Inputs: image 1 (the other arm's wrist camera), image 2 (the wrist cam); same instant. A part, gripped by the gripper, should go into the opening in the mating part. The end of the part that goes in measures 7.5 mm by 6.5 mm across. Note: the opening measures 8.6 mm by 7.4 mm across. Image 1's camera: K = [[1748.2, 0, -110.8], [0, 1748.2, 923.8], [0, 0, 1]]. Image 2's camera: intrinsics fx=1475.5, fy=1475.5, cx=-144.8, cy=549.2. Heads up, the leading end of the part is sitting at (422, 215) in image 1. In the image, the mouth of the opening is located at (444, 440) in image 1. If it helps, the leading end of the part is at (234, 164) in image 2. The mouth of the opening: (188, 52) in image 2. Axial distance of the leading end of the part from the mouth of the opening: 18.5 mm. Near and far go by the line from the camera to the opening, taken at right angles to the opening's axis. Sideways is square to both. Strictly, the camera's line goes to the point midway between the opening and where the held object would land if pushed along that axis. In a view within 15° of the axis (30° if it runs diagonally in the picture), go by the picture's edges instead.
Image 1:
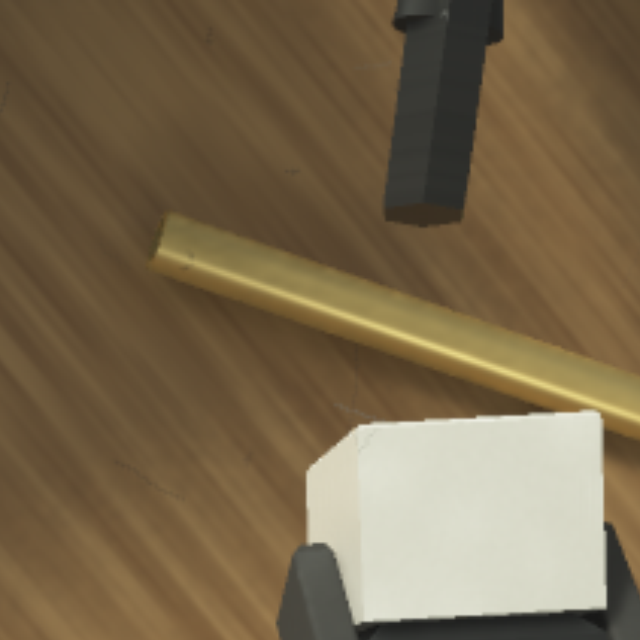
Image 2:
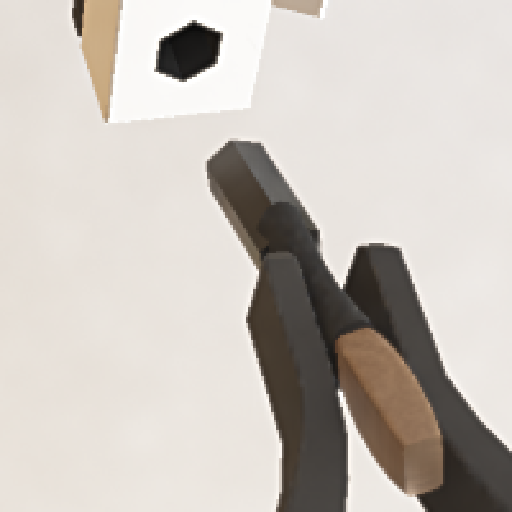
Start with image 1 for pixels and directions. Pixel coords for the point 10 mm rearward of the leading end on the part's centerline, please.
(439, 90)
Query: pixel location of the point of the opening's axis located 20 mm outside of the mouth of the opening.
(436, 200)
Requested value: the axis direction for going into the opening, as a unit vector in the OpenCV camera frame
[0.05, 1.00, 0.07]
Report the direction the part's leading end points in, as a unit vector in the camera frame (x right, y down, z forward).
[-0.10, 0.99, 0.13]
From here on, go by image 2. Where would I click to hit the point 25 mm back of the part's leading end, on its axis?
(317, 296)
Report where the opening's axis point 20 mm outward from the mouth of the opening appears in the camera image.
(230, 164)
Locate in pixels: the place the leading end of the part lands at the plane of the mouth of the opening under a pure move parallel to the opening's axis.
(195, 61)
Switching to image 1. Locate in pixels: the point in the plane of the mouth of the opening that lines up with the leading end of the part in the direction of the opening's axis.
(430, 439)
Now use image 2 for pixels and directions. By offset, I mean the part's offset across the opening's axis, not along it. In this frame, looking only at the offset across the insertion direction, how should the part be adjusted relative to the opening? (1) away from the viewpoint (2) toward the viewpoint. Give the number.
2
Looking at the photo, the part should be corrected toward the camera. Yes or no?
Yes
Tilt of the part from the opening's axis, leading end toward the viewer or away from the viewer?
away
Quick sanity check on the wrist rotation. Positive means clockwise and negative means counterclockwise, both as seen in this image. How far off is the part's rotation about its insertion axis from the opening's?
-14°
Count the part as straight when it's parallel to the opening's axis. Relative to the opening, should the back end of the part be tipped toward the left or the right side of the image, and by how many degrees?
Toward the left side, 7 degrees
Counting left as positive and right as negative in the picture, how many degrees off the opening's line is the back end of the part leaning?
-7°
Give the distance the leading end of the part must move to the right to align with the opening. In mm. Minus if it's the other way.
-0.3
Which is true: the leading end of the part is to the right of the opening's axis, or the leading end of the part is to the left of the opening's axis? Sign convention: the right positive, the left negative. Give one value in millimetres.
0.3
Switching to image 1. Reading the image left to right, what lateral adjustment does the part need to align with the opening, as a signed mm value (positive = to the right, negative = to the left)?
+1.1 mm
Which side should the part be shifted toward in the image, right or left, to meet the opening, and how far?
Right, 1.1 mm
